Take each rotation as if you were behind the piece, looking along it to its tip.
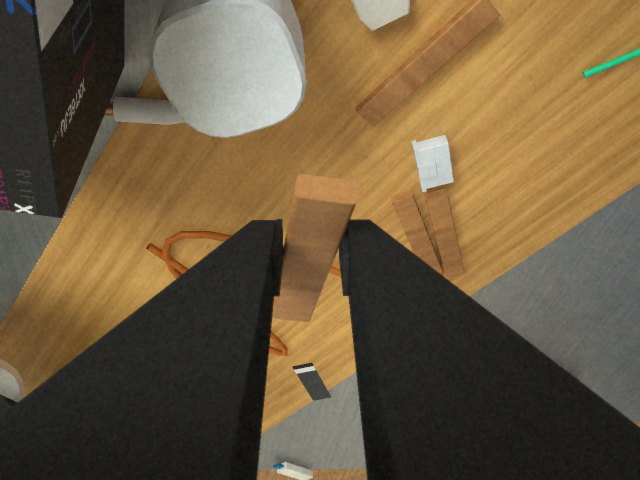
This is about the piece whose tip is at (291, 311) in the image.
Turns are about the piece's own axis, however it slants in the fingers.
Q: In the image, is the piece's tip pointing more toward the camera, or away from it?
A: Away
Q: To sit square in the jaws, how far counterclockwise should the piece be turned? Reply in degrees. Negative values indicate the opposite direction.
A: 4
